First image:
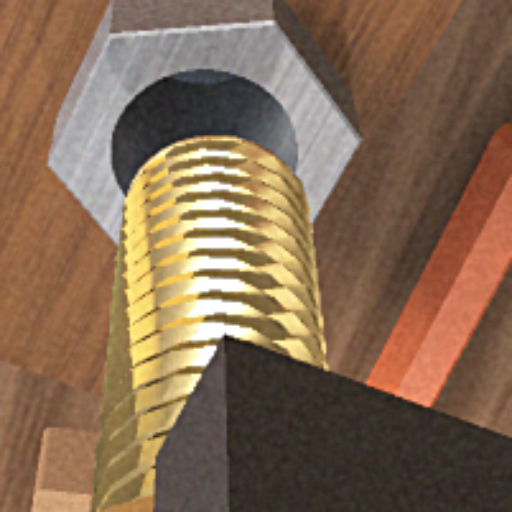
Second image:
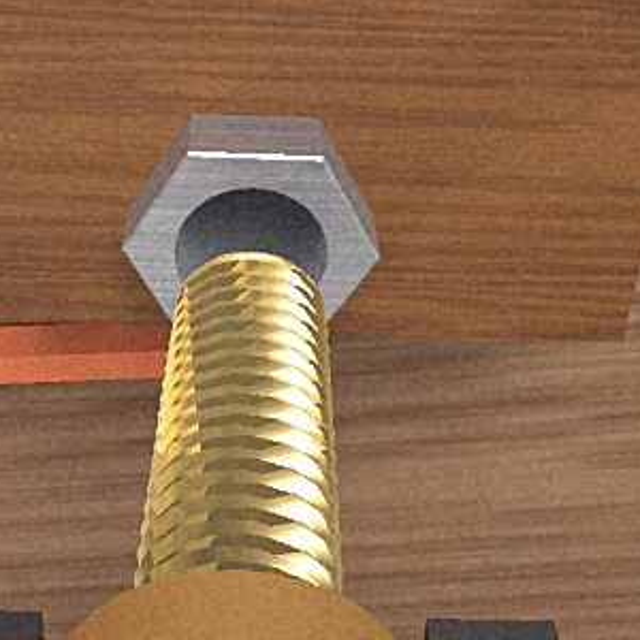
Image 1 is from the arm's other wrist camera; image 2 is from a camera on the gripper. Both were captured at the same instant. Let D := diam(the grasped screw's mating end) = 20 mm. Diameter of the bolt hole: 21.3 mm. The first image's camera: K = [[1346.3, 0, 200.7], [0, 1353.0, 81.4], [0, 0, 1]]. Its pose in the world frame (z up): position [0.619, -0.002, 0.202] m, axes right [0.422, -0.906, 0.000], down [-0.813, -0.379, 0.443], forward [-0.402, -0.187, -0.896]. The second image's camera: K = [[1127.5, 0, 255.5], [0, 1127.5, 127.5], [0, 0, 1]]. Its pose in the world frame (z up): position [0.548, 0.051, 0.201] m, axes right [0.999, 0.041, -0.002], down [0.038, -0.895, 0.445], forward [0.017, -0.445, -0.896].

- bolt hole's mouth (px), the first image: [204, 154]
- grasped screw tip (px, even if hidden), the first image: [215, 212]
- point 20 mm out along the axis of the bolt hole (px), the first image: [204, 253]
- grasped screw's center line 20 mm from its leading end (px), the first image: [216, 330]
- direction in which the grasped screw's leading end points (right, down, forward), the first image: [0.01, -0.46, 0.89]
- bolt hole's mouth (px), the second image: [251, 255]
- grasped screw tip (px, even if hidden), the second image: [250, 311]
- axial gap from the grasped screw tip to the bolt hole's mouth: 11.5 mm
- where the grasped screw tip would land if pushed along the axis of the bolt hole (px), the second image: [250, 263]
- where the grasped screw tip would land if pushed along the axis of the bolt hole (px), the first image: [214, 158]
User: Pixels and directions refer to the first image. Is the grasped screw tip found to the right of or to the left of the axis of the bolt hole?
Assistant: right
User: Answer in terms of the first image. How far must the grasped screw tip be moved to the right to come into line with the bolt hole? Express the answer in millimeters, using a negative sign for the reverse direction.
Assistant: -1.2
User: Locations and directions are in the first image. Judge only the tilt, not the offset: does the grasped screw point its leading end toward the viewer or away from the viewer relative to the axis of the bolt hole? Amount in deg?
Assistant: toward, 1°
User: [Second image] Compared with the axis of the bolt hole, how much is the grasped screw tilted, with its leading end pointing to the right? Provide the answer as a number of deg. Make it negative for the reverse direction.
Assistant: 1
